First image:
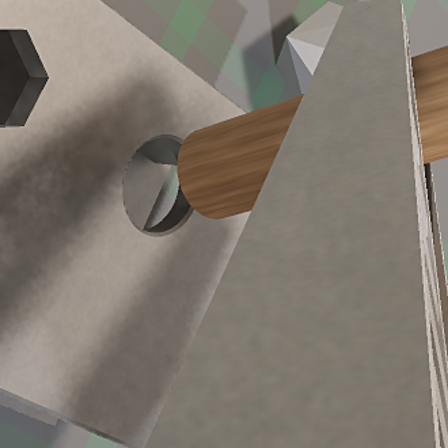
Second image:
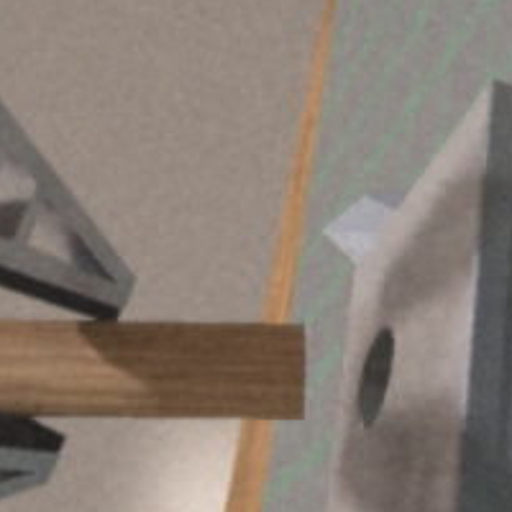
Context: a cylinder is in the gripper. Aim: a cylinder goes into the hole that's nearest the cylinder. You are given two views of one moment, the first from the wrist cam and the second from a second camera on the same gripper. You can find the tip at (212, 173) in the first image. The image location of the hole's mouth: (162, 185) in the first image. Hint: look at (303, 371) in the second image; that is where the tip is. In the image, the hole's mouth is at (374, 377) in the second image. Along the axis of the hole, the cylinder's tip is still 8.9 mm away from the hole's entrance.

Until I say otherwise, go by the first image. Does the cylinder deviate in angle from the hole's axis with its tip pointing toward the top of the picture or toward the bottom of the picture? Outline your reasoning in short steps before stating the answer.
Tip at (212, 173)
30 mm back along its center line: (383, 121)
If it were straight, that would be at (386, 192)
The difference has a component of 70.6 px toward the top of the picture
At about 8.49 px/mm, that's 70.6 / 8.49 = 8.3 mm
Its back end leans asin(8.3 / 30) = 16° that way, so its tip points toward the bottom of the picture
=> down
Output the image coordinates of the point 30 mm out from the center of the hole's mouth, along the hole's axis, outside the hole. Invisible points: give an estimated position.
(325, 205)
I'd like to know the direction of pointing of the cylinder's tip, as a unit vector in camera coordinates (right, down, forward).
[-0.77, 0.29, 0.57]
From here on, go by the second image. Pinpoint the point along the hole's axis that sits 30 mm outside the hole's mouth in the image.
(145, 323)
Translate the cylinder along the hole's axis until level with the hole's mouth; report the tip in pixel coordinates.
(368, 387)
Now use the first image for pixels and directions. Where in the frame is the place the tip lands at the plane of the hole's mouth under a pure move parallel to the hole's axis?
(168, 168)
